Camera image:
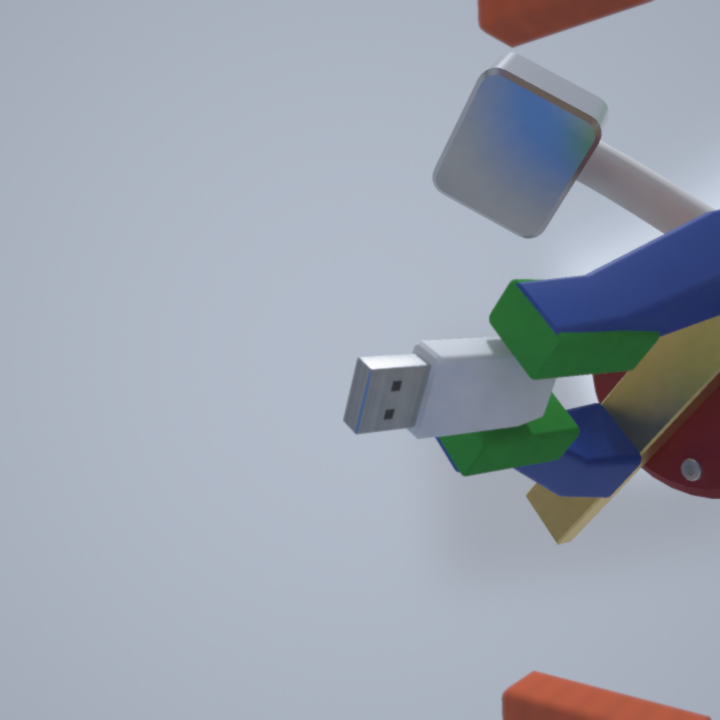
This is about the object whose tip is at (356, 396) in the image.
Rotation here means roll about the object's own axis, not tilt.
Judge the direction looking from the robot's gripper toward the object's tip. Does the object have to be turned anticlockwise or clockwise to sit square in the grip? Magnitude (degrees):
18.4° anticlockwise

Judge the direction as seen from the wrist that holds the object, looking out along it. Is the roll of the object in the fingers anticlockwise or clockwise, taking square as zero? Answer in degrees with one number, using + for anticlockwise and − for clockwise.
-18.4

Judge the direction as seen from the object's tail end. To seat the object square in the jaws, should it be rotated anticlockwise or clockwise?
Anticlockwise
